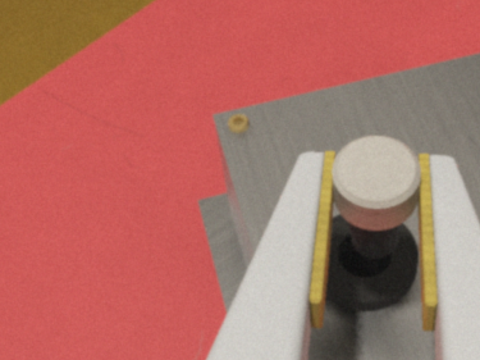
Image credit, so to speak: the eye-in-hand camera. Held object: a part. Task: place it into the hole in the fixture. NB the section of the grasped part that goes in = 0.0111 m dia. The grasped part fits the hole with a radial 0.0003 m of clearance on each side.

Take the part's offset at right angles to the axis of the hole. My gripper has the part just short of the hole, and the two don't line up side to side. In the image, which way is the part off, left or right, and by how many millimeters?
Right, 1.8 mm

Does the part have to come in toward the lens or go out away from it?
out

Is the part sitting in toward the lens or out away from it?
in

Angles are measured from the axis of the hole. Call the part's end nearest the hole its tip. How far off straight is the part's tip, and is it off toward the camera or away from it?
3°, away from the camera

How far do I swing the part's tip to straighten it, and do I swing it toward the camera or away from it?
3°, toward the camera

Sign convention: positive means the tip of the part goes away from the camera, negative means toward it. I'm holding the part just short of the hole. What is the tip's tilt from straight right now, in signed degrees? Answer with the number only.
3
